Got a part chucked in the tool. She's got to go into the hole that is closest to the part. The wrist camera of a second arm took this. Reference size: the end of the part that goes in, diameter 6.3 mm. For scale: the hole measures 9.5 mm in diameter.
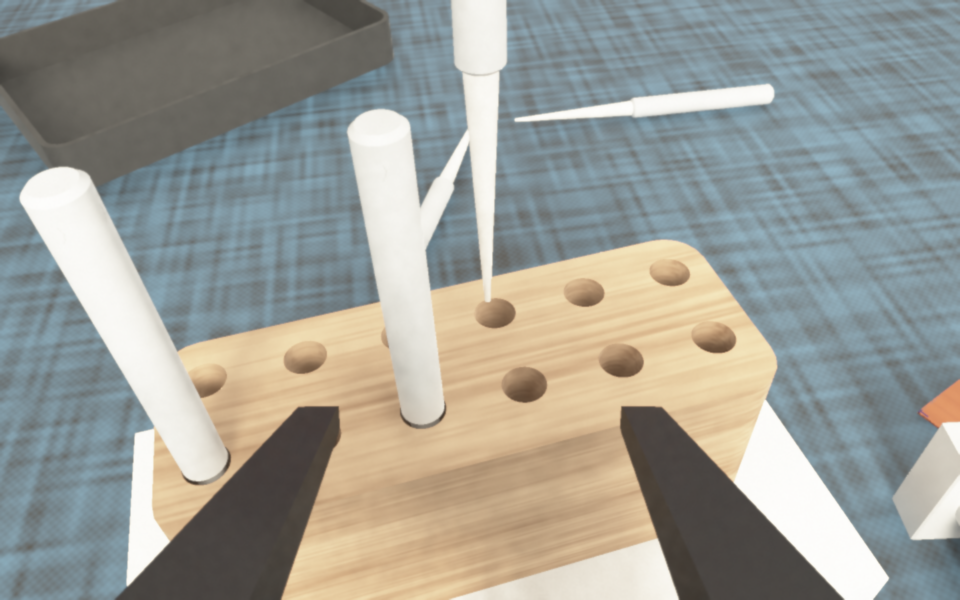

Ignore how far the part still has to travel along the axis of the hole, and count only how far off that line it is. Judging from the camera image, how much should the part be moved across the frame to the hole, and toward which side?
1.5 mm toward the right

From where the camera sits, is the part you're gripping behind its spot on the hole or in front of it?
In front

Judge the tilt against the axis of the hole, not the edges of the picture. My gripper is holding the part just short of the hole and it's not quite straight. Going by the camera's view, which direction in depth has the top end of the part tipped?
Away from the camera

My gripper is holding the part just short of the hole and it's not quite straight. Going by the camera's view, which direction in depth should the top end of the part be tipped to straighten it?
Toward the camera
